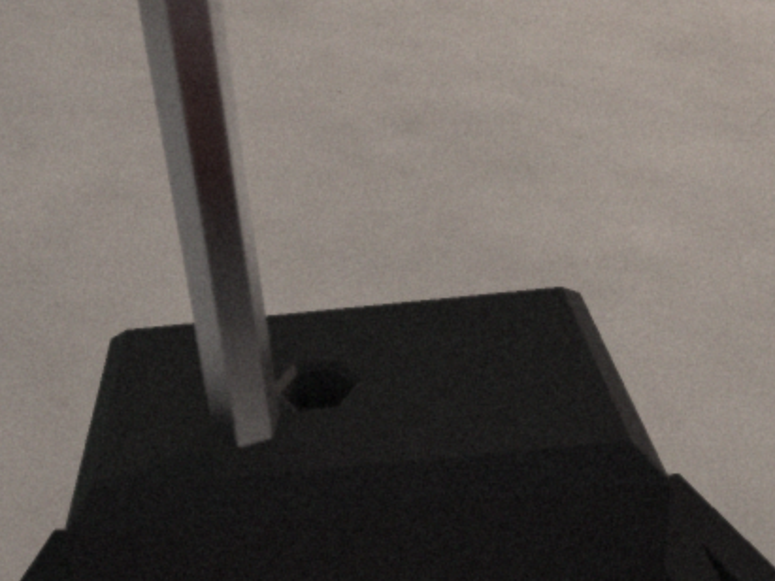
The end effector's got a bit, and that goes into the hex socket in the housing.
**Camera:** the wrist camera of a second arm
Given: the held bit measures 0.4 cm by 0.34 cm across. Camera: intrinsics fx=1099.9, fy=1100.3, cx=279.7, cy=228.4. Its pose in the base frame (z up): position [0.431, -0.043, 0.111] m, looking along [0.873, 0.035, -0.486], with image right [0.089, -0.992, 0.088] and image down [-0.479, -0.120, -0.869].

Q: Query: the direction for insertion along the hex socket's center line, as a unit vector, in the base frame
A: [-0.01, -0.20, -0.98]
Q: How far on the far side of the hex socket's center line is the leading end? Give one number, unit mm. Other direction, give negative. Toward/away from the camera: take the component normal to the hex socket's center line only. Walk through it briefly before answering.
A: Leading end at (247, 428), hex socket at (316, 384)
Gap along the axis ≈ 1.4 mm
Pushed straight in, it lands at (250, 448)
Its miss has a component of 53.8 px closer to the camera
Scale that way ≈ 10.04 px/mm
Offset = 53.8 / 10.04 = 5.4 mm
Answer: -5.4
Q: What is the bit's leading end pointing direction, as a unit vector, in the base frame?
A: [-0.01, -0.20, -0.98]
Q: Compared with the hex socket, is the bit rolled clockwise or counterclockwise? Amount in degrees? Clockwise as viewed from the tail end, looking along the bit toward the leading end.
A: 17° counterclockwise
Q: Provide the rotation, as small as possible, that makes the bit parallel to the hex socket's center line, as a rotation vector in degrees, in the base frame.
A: [0, 0, 0]
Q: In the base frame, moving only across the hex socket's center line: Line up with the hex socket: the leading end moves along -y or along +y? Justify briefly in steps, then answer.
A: Move right ≈ 4.5 mm, along [0.17, -0.97, 0.20]
Move farther from the camera ≈ 5.4 mm, along [0.99, 0.16, -0.05]
y: 4.5 × -0.97 + 5.4 × 0.16 = -3.5 mm
Answer: -y
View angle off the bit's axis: 53°
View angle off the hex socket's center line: 55°
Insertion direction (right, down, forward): [0.11, 0.88, 0.46]
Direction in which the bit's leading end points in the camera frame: [0.11, 0.88, 0.46]
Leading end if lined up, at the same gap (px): (314, 365)
